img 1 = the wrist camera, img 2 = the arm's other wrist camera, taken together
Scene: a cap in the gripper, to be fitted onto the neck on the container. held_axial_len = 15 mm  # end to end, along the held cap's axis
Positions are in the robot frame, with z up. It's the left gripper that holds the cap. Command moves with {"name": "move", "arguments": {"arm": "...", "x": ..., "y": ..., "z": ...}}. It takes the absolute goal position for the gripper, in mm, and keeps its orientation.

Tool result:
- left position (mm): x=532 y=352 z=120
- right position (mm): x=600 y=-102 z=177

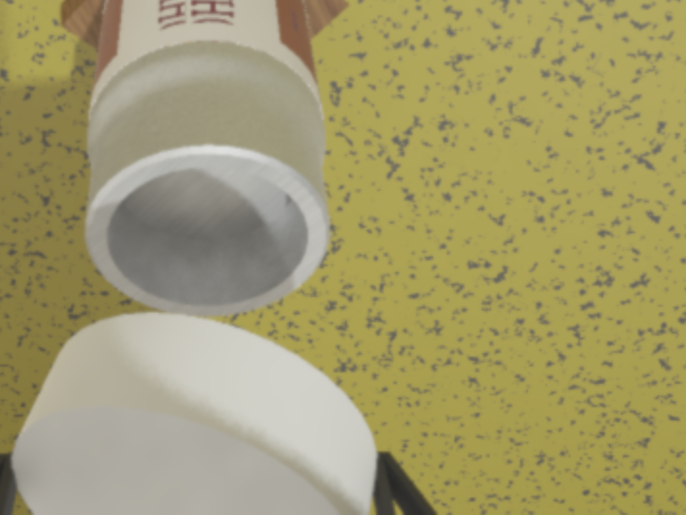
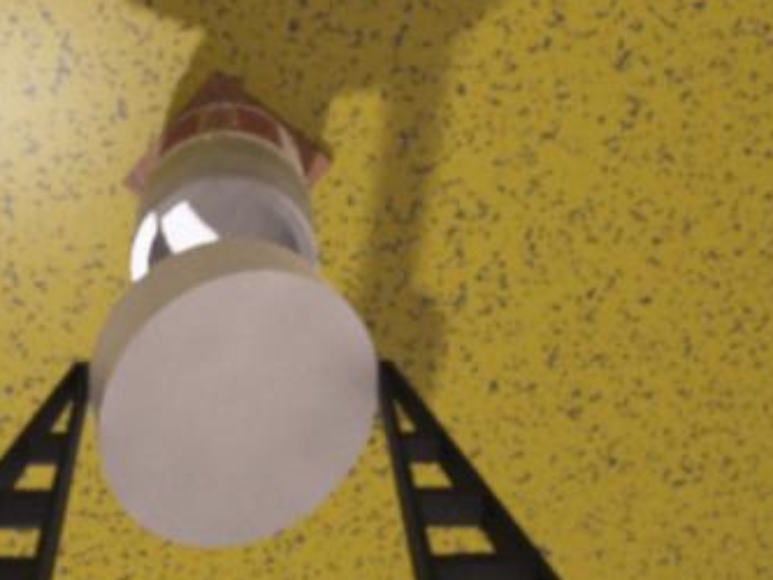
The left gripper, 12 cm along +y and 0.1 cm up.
{"name": "move", "arguments": {"arm": "left", "x": 532, "y": 472, "z": 121}}
